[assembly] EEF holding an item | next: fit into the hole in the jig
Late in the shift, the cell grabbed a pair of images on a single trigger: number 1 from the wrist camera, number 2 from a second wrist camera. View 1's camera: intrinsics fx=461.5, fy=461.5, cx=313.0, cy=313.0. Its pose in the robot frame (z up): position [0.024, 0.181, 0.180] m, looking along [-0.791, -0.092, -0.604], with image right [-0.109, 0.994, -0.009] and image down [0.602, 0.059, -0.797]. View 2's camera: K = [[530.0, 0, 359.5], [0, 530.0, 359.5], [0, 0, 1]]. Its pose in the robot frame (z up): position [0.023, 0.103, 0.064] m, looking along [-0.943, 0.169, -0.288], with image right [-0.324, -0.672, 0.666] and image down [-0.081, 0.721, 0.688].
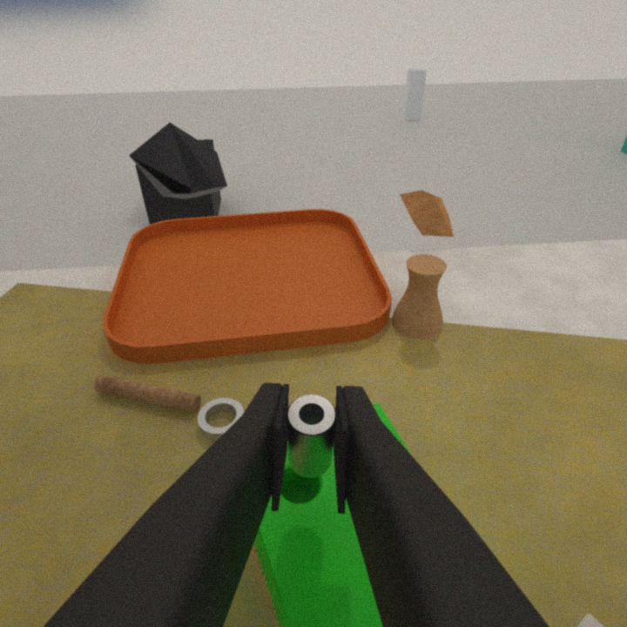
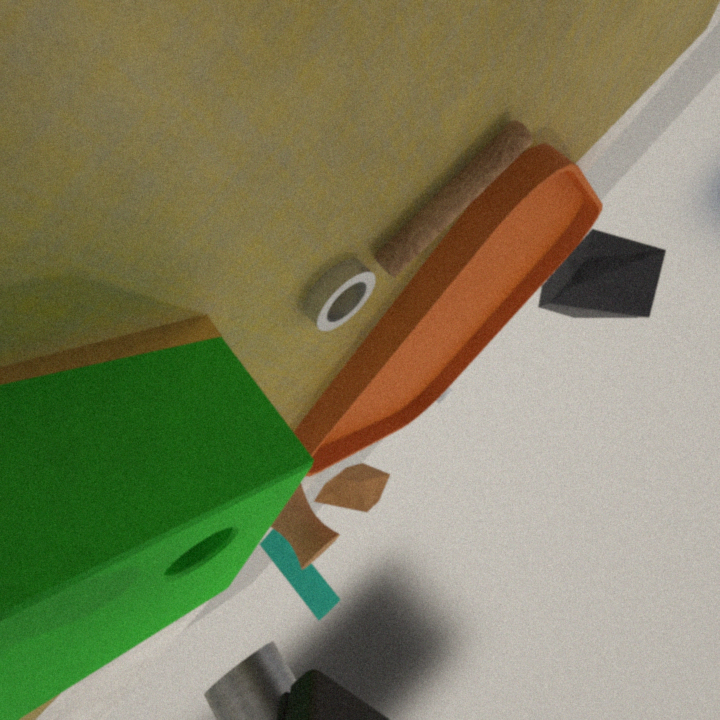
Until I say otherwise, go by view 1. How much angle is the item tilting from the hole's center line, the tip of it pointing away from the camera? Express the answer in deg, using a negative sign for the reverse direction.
2
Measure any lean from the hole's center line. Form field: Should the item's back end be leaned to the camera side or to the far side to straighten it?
The back end should be leaned 2° to the far side.
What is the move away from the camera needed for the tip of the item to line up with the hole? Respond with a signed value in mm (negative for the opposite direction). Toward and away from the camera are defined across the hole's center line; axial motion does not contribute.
2.5
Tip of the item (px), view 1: (310, 456)
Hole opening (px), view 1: (299, 482)
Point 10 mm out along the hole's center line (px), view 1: (299, 466)
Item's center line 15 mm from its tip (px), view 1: (311, 430)
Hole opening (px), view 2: (201, 554)
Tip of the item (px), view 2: (240, 667)
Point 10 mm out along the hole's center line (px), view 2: (229, 600)
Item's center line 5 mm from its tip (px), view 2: (255, 695)
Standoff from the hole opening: 20.1 mm
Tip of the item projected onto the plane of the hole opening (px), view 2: (182, 568)
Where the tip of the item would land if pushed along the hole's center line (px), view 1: (309, 489)
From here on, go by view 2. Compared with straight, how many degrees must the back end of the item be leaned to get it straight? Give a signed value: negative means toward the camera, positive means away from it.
+2°
